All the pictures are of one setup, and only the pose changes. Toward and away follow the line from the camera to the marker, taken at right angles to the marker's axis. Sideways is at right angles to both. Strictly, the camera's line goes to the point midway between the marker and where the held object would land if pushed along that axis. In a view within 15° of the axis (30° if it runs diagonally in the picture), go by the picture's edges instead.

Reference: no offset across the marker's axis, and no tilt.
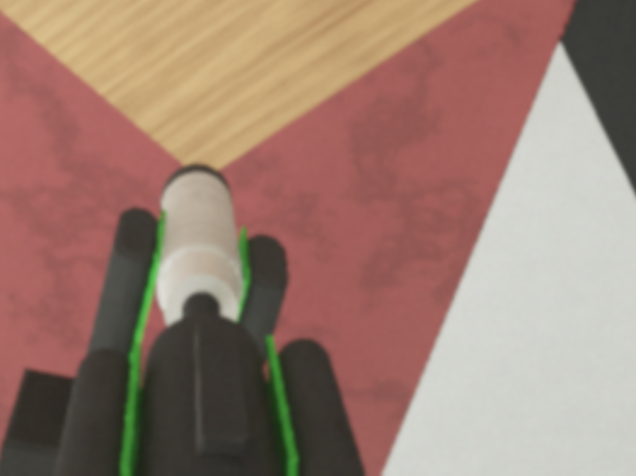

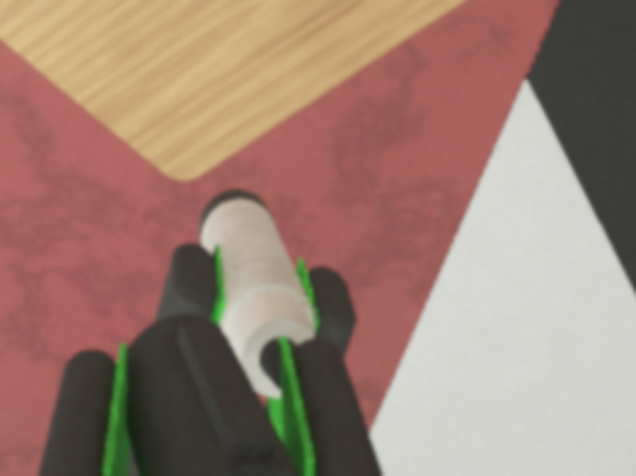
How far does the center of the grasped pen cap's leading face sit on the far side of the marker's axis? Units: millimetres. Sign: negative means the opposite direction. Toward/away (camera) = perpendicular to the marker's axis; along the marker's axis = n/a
-6
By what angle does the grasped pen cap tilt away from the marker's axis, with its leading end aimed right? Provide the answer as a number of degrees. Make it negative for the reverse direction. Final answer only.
-8.7
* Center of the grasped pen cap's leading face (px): (176, 372)
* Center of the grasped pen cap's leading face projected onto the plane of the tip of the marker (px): (175, 366)

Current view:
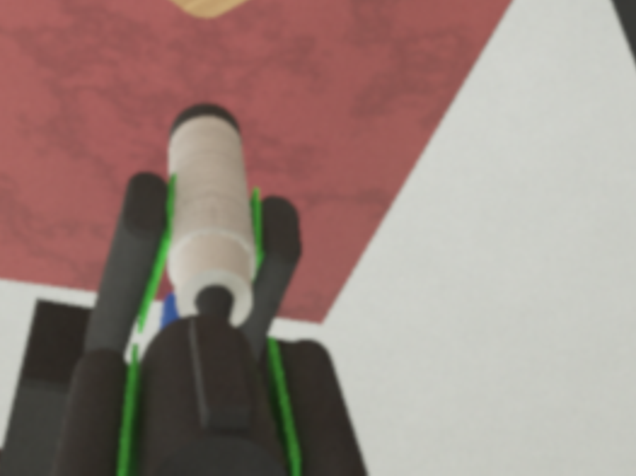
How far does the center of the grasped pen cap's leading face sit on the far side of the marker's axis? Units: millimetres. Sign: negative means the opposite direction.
0
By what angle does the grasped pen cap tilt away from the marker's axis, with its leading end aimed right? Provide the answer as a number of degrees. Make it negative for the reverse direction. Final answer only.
-3.3
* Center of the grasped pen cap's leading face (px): (197, 375)
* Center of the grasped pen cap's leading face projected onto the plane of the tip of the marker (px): (196, 327)

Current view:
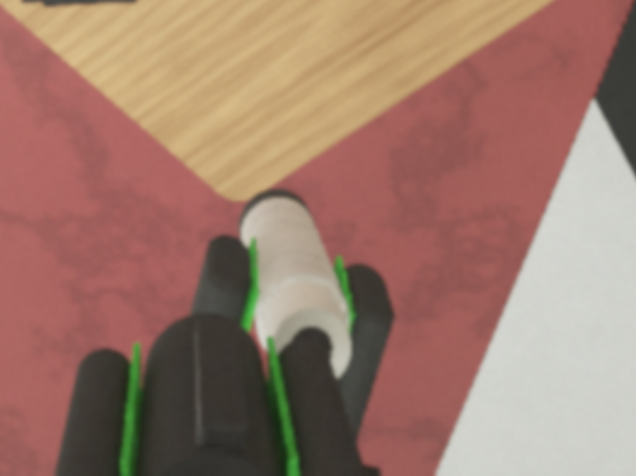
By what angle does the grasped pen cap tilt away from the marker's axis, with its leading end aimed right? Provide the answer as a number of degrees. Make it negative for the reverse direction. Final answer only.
0.0
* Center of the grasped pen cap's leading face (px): (204, 372)
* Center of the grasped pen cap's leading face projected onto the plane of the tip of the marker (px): (203, 372)

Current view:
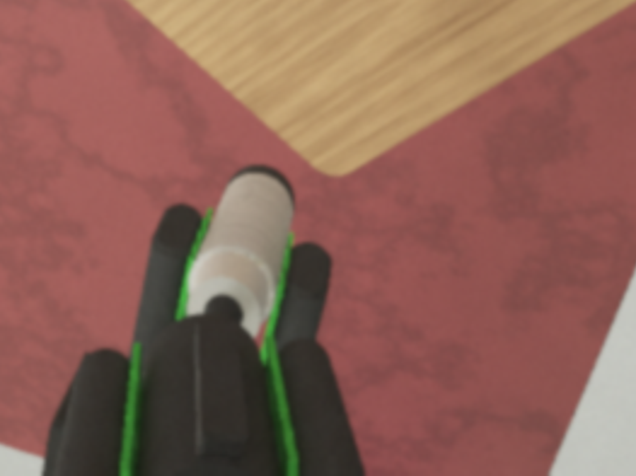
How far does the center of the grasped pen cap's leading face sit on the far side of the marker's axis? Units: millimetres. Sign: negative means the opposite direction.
1
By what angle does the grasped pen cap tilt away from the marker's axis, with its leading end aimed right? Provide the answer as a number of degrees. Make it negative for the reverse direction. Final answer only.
-11.5
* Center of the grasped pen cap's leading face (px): (203, 371)
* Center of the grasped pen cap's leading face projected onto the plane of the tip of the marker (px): (215, 335)

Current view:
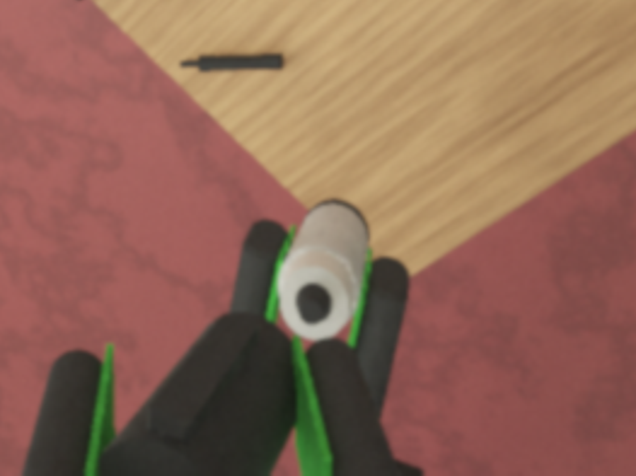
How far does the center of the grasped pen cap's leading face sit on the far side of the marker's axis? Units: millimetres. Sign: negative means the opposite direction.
3
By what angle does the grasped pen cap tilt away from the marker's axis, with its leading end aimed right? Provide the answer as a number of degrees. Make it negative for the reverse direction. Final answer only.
5.9
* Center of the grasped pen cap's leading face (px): (250, 372)
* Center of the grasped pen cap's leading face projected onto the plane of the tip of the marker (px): (274, 316)

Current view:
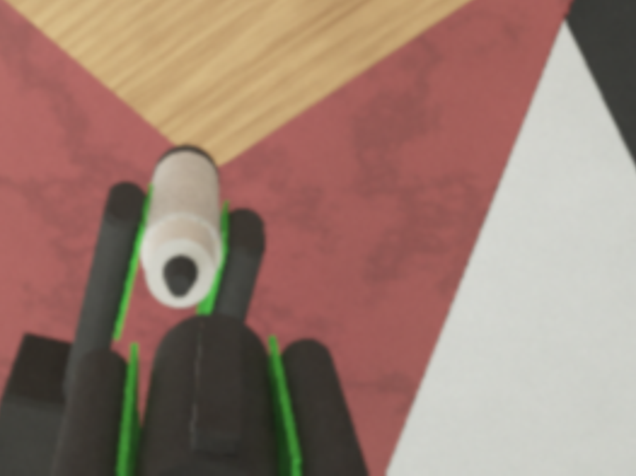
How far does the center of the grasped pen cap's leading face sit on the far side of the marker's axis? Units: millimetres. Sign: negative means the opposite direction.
1
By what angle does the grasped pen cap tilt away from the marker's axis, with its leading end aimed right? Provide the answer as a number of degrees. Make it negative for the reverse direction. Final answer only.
2.1
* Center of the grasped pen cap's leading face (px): (211, 371)
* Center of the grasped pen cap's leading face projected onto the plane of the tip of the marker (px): (210, 292)

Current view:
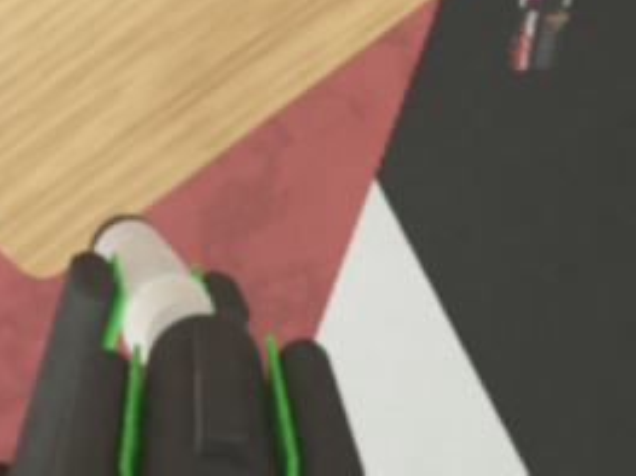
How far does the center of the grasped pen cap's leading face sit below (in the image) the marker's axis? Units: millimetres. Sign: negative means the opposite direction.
0
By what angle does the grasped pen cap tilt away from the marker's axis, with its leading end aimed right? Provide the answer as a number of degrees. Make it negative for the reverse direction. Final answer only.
14.2
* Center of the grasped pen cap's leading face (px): (203, 371)
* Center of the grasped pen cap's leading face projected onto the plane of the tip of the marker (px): (190, 351)
